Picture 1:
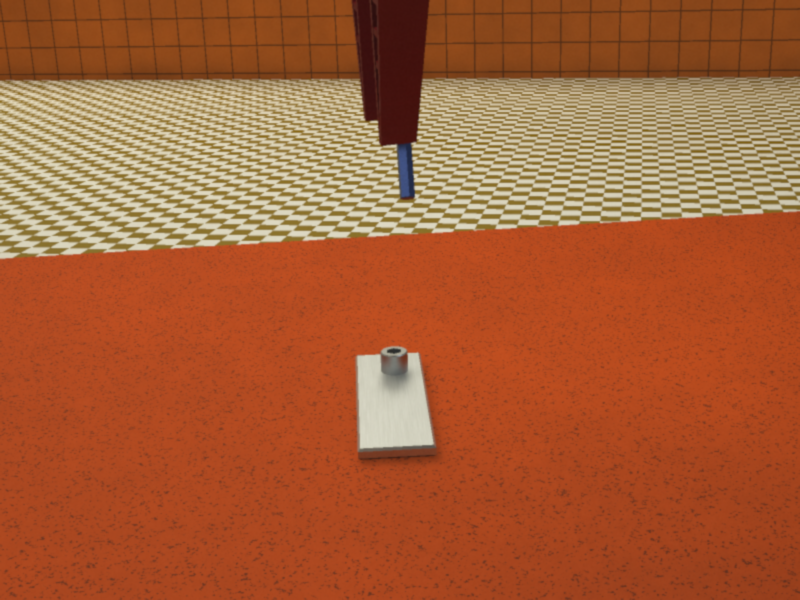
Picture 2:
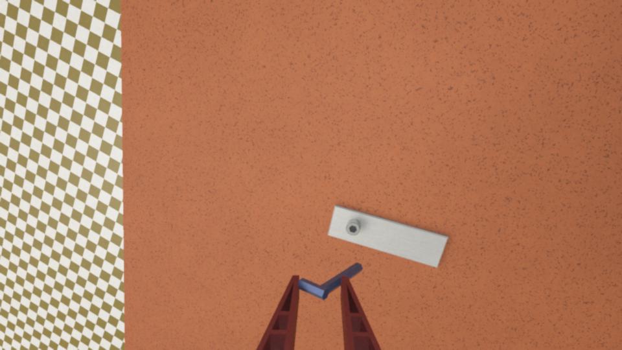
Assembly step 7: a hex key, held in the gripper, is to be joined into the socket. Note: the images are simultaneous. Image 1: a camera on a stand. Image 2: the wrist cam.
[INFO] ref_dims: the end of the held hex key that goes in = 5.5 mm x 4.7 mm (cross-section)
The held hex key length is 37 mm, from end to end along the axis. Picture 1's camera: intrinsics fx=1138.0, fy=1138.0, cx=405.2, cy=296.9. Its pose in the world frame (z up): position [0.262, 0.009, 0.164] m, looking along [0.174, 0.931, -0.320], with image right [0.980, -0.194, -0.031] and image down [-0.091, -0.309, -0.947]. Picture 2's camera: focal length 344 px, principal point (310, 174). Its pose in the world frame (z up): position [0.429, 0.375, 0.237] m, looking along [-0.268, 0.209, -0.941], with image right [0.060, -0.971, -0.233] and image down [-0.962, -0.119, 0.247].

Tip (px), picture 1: (407, 198)
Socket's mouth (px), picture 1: (393, 350)
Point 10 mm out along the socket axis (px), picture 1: (393, 325)
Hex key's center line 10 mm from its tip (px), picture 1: (405, 170)
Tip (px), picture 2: (358, 266)
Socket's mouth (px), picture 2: (352, 229)
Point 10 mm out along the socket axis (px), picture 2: (351, 234)
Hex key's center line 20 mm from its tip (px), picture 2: (338, 280)
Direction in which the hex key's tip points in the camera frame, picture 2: [0.62, -0.13, 0.77]
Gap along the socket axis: 59 mm
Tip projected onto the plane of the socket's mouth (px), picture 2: (367, 224)
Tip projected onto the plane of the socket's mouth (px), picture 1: (412, 359)
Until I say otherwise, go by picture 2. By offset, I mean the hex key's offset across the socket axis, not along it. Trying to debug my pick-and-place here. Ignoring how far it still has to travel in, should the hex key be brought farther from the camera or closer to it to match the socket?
Farther
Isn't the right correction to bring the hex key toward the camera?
No
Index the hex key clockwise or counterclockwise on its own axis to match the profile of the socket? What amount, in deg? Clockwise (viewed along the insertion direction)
Unclear from this view: somewhere between 34 deg clockwise and 3 deg clockwise. I'd look again from closer, or from another side.
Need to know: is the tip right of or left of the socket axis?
Right
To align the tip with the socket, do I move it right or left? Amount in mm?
9 mm left
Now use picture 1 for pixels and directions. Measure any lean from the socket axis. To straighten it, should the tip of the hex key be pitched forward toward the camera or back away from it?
The tip should be pitched back away from the camera.
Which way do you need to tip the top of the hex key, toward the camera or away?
toward
